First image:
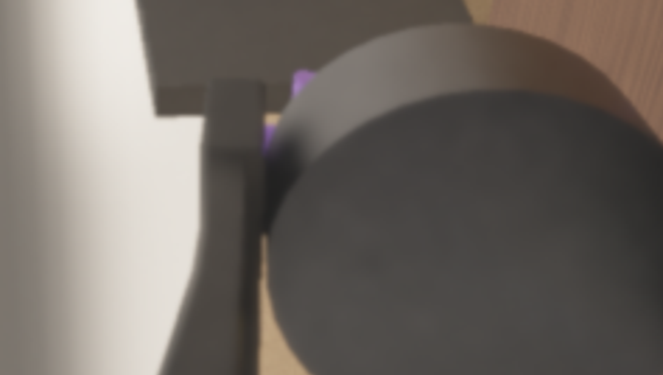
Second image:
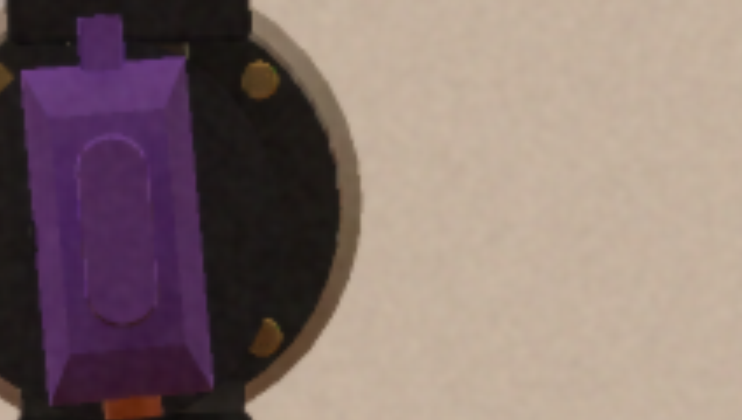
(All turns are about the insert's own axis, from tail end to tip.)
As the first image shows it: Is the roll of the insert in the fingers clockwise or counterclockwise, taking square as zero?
Clockwise
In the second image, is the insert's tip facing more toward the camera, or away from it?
Toward
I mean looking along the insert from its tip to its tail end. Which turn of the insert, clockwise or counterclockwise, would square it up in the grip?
Clockwise
